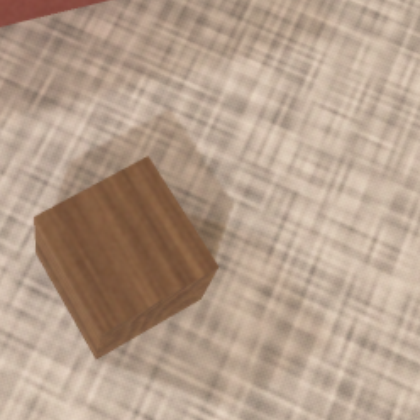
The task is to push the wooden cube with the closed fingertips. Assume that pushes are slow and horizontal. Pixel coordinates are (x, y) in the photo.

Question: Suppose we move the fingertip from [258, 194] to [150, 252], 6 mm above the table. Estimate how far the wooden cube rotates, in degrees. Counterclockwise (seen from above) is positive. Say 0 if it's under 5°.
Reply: 0
